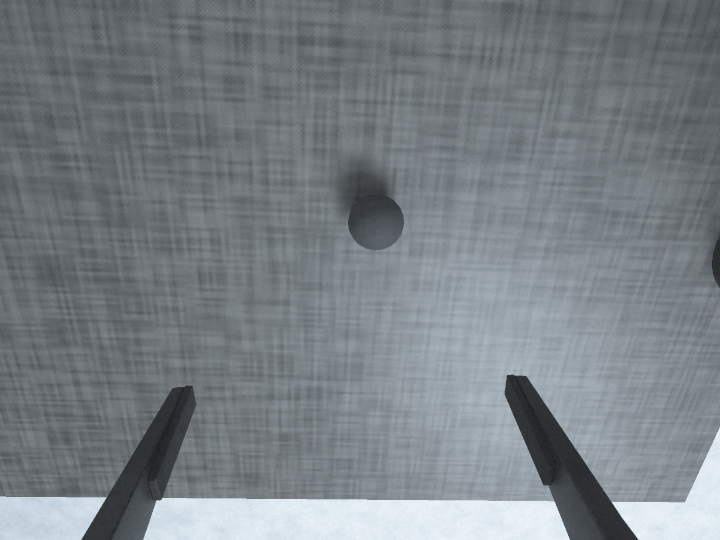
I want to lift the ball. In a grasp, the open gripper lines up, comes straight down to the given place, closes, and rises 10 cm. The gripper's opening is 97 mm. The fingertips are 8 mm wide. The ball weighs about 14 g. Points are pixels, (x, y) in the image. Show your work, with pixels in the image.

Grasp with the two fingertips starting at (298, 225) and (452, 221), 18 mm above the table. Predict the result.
Way in: clear.
The fingers overlap it by 17 mm from their tips.
Width at the pads: 34 mm
Once gripped, the pads press on it about 10° from head-on.
Weight: about 14 g
Center of mass: (375, 222), 1 mm horizontally from the middle of where it's gripped
The pads can hold that.
Answer: It's held firmly, and lifts cleanly.
